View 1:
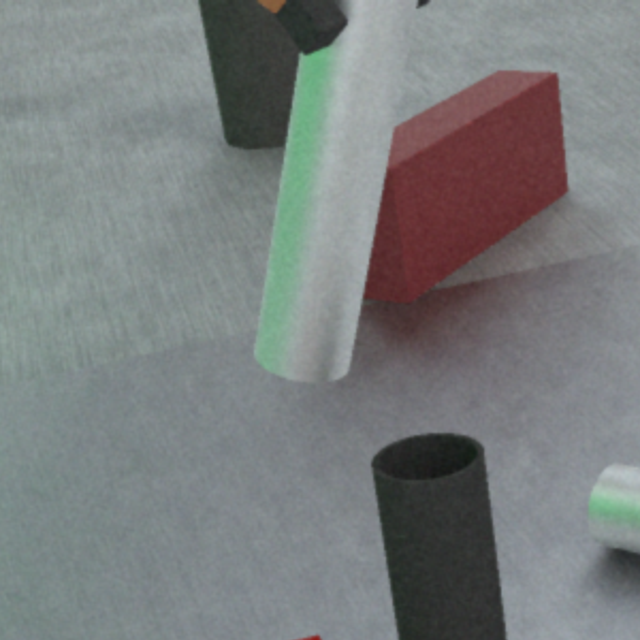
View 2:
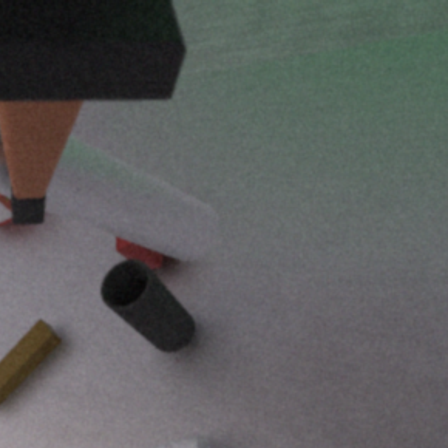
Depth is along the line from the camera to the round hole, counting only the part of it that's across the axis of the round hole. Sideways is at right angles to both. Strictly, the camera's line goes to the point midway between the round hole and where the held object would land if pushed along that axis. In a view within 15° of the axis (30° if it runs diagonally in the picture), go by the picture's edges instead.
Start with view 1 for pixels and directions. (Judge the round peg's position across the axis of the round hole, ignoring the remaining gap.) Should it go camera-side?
Yes.

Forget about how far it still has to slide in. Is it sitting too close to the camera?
No

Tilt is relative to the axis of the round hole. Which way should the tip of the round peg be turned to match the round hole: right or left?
Right

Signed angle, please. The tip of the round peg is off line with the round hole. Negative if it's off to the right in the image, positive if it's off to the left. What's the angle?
17°

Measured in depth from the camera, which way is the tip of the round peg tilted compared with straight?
Away from the camera

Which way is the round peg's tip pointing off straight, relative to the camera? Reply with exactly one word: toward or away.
away

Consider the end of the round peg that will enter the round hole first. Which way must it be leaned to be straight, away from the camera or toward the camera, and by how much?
Toward the camera, 6°

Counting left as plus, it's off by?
24 mm

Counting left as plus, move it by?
-24 mm
